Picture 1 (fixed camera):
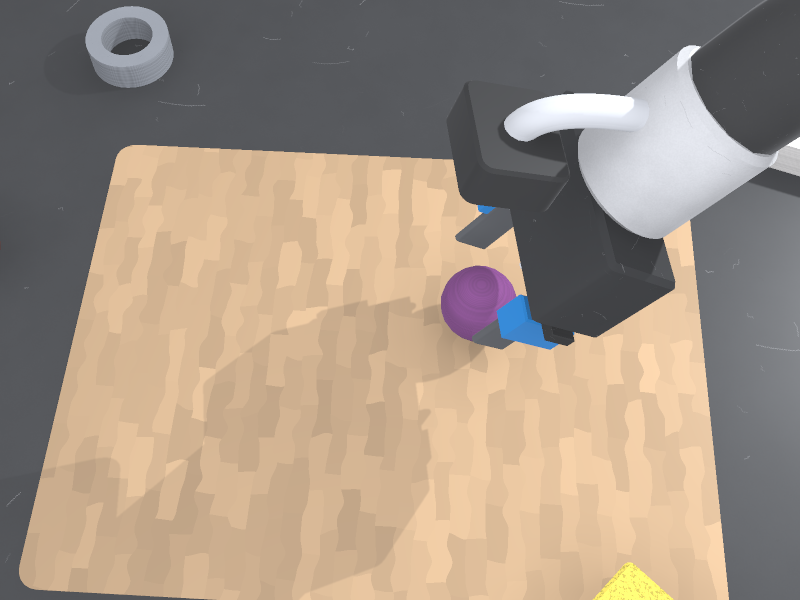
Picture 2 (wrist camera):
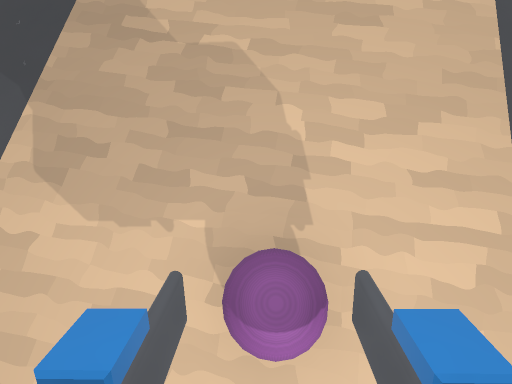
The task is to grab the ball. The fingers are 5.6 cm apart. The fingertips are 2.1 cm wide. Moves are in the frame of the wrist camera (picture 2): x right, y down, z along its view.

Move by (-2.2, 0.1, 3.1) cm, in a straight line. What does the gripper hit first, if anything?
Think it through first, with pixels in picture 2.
Path of the gripper's tip: (268, 296) to (214, 274)
Height above the table: 3.7 cm to 0.8 cm
After 1.2 cm, a finger hits the ball at (326, 302).
Answer: The ball

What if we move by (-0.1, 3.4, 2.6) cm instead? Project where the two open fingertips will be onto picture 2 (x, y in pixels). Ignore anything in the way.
(197, 353) and (329, 354)

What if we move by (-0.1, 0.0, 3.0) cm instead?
(199, 272) and (327, 271)

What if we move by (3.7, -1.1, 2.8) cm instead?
(286, 247) and (417, 246)

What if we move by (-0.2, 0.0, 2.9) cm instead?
(197, 272) and (326, 272)

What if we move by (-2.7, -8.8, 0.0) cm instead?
(107, 37) and (272, 32)

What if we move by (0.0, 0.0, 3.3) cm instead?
(203, 270) and (328, 270)

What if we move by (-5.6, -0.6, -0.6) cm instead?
(8, 284) and (181, 284)
